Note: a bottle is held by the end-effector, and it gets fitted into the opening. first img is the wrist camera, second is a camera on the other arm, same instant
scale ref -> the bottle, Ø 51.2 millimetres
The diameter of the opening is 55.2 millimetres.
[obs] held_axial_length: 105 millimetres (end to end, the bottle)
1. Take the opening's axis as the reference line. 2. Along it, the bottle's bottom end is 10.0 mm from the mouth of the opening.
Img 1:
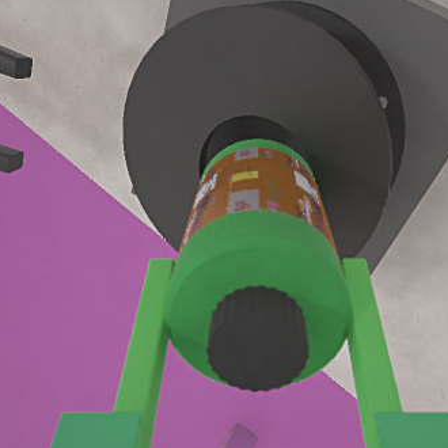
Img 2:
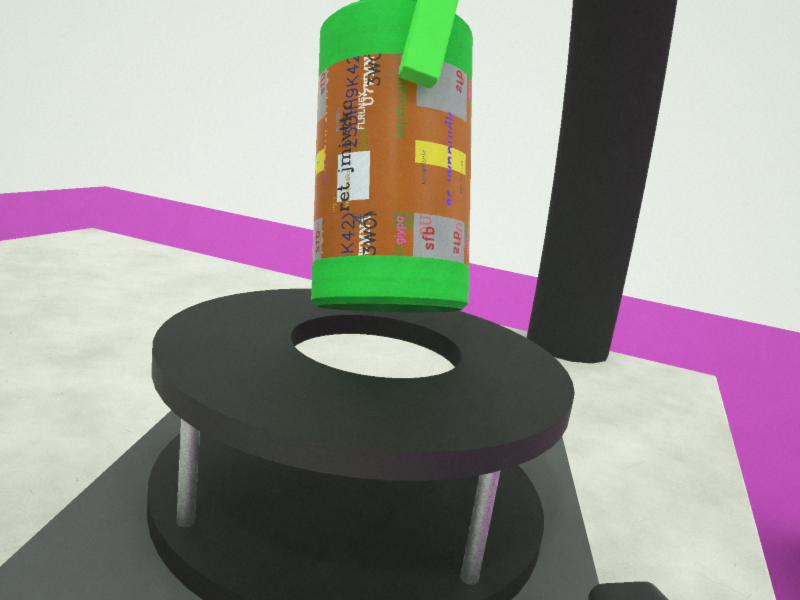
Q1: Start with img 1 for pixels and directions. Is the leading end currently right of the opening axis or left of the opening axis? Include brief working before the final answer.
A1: Leading end at [257, 197], opening at [253, 178]
Gap along the axis ≈ 10.0 mm
Pushed straight in, it lands at [265, 189]
Its miss has a component of 12.1 px right
Scale that way ≈ 2.09 px/mm
Offset = 12.1 / 2.09 = 5.8 mm
Answer: Right

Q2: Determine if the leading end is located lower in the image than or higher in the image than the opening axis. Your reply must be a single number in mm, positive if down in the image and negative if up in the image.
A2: 4.2

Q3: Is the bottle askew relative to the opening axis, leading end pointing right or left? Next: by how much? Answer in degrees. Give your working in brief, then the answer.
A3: Leading end at [257, 197]
50 mm back along its center line: [257, 251]
If it were straight, that would be at [207, 248]
The difference has a component of 47.8 px right
At about 2.68 px/mm, that's 47.8 / 2.68 = 17.8 mm
Its rear end leans asin(17.8 / 50) = 21° that way, so its leading end points left
Answer: Left, 21 degrees
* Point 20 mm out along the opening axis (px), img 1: [236, 194]
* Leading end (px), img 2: [389, 308]
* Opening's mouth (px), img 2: [377, 342]
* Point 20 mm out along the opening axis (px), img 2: [385, 283]
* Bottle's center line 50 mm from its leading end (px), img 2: [393, 158]
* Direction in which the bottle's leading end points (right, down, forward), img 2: [-0.02, 1.00, -0.07]
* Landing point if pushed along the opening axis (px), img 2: [385, 336]
